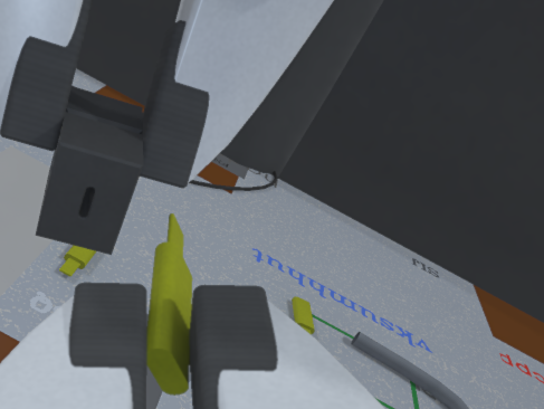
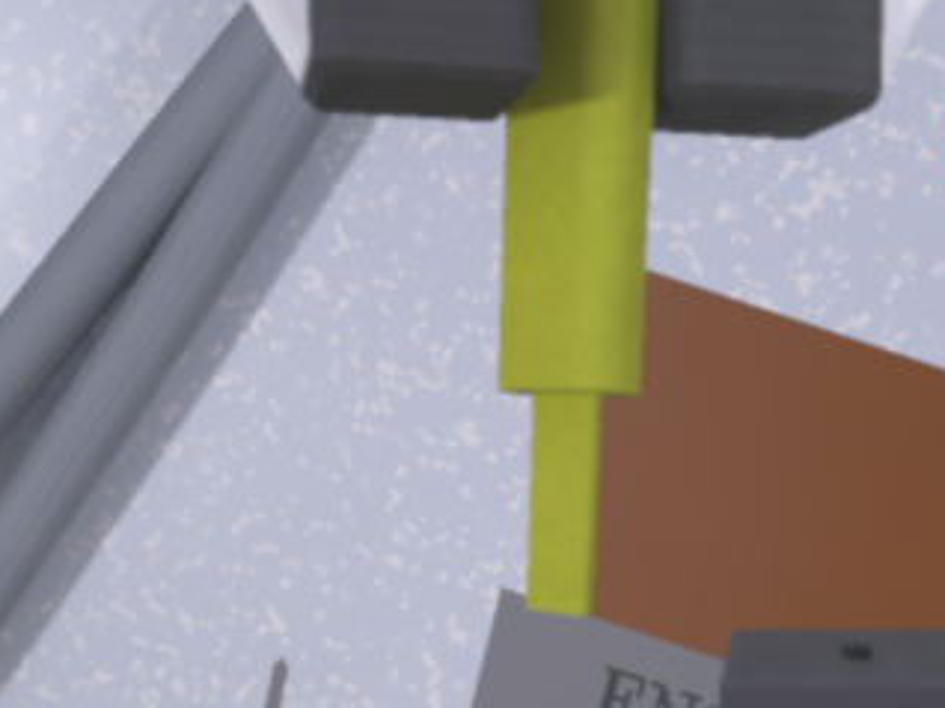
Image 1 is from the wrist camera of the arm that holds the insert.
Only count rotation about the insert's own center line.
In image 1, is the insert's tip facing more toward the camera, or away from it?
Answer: Away
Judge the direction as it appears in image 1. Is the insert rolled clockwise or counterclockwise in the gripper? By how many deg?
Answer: Counterclockwise, 24.1°
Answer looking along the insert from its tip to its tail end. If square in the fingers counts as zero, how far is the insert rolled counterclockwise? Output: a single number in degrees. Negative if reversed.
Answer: -24.1
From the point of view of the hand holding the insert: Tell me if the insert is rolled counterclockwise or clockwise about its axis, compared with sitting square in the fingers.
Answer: Counterclockwise
